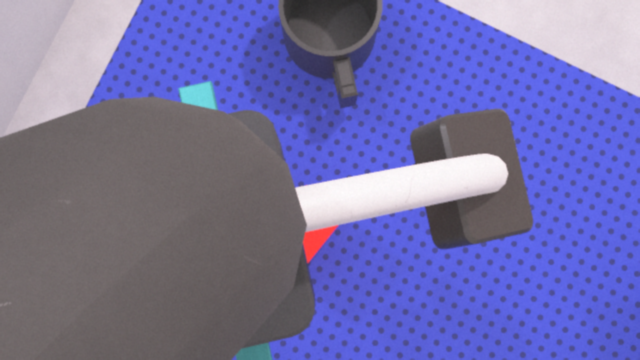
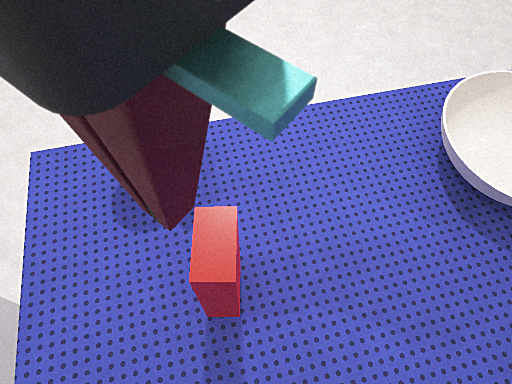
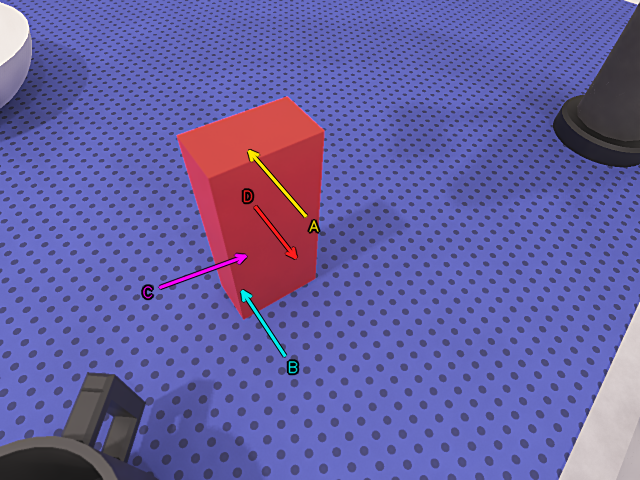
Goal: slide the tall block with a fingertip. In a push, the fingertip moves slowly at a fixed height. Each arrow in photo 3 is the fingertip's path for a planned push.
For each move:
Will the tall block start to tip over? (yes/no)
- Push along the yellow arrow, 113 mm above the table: yes
